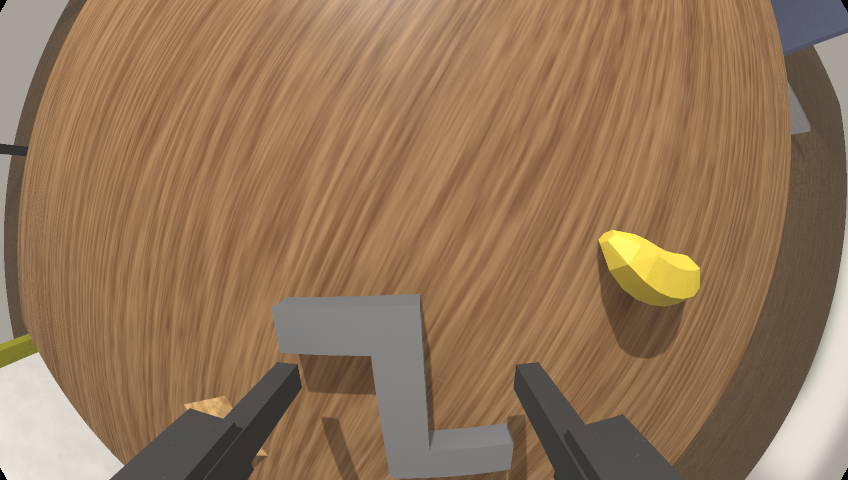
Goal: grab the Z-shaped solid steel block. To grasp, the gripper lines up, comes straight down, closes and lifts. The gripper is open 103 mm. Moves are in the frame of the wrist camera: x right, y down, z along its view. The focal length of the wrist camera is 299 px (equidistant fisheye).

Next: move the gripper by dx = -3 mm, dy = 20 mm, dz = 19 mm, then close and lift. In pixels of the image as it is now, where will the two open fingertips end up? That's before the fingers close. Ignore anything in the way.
(310, 392) and (495, 393)

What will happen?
It's held firmly, and lifts cleanly.

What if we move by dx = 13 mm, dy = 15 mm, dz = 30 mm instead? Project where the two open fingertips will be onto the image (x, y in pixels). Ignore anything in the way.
(341, 379) and (518, 375)

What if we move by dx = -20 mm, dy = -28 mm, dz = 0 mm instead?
(259, 318) and (476, 322)

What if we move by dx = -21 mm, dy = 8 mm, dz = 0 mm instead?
(266, 384) and (470, 394)

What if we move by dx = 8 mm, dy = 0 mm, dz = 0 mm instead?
(314, 377) and (530, 374)

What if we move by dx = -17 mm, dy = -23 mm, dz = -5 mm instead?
(259, 330) and (484, 335)
